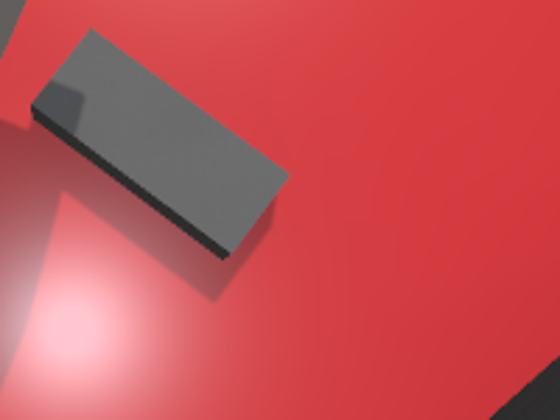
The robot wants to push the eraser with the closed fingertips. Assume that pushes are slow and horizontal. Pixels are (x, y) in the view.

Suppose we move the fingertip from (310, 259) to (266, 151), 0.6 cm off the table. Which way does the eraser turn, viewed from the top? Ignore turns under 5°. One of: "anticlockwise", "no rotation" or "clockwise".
anticlockwise
